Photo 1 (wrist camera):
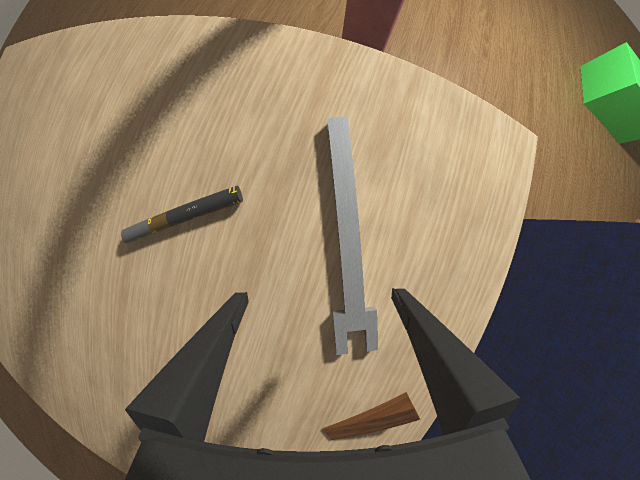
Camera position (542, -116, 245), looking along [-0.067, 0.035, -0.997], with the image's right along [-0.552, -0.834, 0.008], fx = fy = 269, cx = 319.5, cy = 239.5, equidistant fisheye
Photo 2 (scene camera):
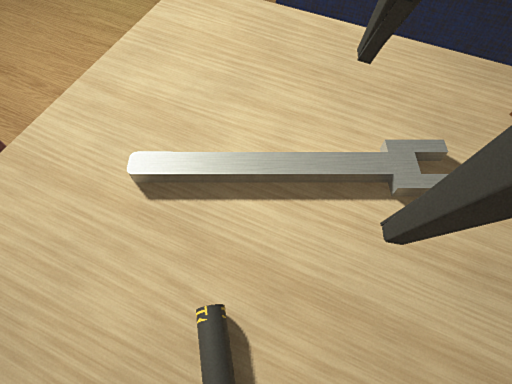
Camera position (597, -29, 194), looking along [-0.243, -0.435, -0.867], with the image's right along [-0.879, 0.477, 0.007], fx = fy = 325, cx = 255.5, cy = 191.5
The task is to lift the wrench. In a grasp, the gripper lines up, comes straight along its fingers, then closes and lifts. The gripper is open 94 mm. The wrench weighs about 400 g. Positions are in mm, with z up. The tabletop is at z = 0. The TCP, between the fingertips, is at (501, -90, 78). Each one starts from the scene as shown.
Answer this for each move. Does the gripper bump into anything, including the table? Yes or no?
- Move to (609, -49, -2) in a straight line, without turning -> Yes
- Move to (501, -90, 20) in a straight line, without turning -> No
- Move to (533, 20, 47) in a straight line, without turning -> No
